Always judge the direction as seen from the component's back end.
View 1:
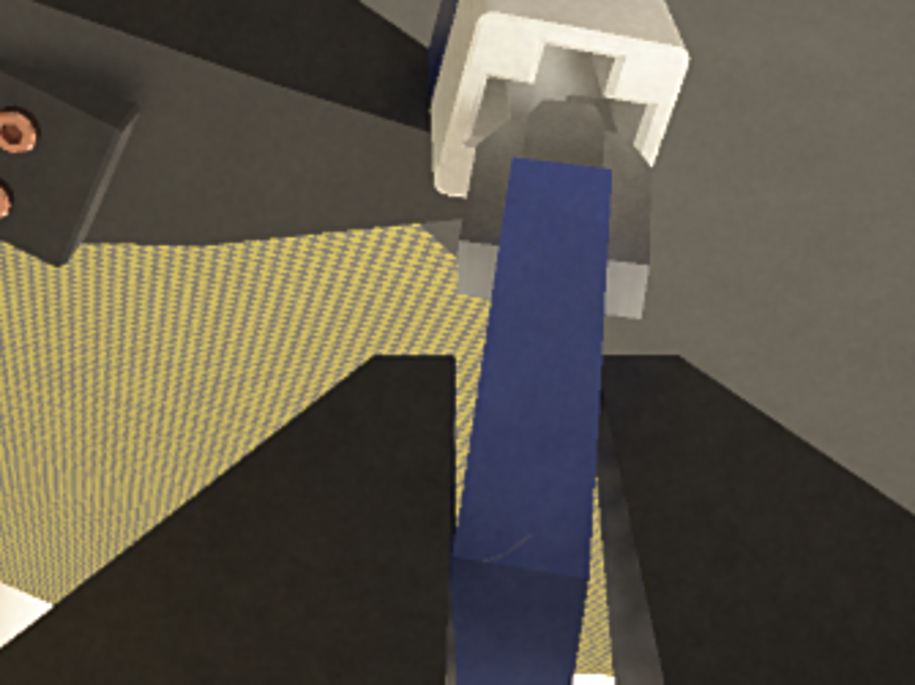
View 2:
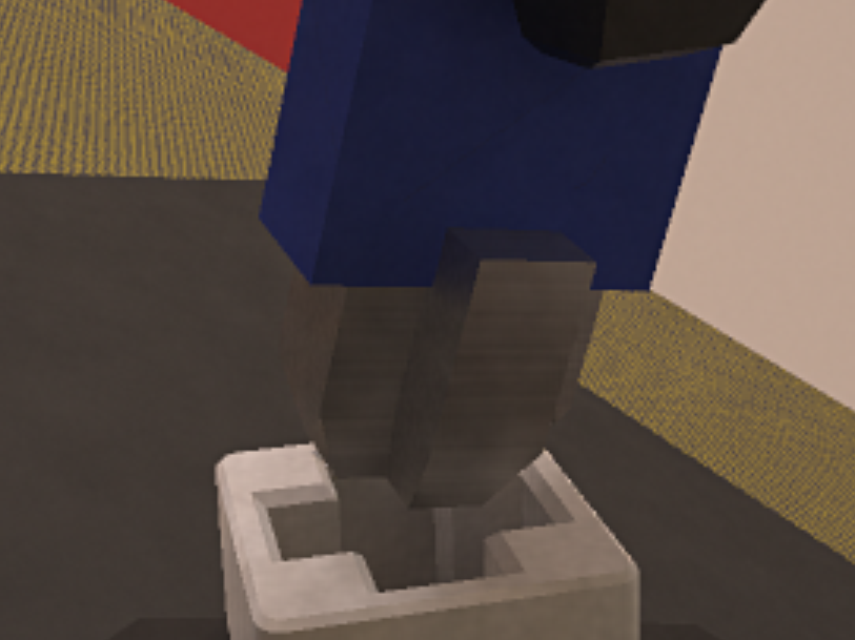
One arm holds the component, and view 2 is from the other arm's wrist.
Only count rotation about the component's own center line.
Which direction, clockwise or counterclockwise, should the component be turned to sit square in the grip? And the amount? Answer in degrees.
counterclockwise, 2 degrees
